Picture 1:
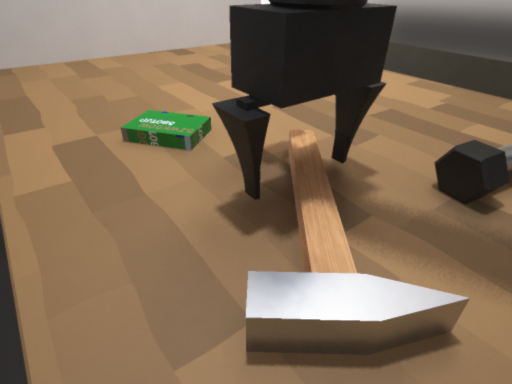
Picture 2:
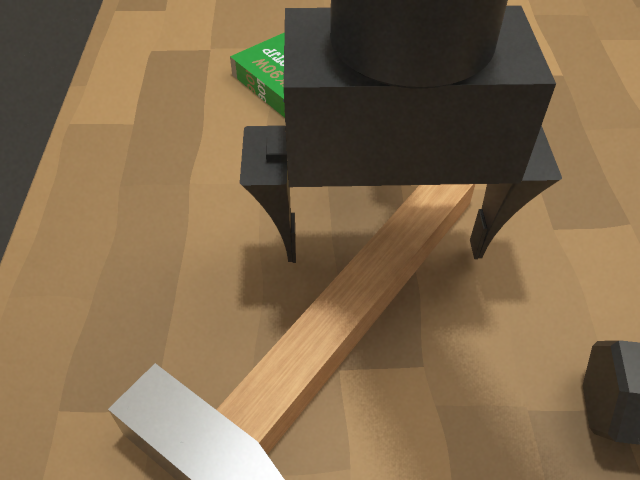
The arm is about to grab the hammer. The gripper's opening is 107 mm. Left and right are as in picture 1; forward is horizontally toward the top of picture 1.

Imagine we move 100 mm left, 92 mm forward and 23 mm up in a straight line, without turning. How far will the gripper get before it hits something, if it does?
About 22 mm
